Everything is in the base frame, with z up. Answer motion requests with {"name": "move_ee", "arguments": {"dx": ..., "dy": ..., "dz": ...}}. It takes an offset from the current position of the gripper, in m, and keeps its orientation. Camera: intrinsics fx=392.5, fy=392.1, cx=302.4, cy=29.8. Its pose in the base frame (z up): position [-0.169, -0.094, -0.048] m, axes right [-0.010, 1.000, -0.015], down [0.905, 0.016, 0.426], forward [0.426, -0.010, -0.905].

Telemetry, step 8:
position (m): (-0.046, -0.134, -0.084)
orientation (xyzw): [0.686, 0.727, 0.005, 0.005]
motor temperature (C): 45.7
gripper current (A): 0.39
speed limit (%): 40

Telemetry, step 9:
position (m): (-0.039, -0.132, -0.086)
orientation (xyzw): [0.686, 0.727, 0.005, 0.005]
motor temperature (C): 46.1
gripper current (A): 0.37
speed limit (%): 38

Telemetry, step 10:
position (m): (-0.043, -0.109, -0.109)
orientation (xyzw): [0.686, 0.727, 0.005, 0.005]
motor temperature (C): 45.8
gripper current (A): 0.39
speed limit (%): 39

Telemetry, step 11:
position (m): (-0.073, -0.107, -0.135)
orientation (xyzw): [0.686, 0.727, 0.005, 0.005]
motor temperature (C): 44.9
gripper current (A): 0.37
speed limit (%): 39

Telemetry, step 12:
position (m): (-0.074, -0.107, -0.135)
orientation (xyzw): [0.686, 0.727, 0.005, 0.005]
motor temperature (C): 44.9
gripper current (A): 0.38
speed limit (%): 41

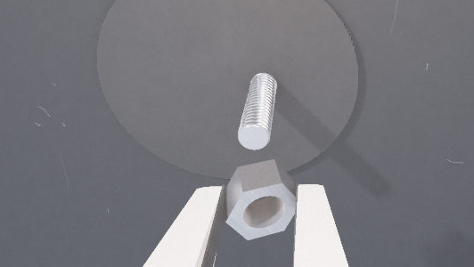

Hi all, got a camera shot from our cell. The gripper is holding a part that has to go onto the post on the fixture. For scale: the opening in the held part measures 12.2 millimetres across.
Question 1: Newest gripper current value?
0.38 A

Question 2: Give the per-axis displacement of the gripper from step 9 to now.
(-0.035, 0.025, -0.049)

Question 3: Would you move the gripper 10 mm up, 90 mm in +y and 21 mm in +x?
{"name": "move_ee", "arguments": {"dx": 0.021, "dy": 0.090, "dz": 0.010}}
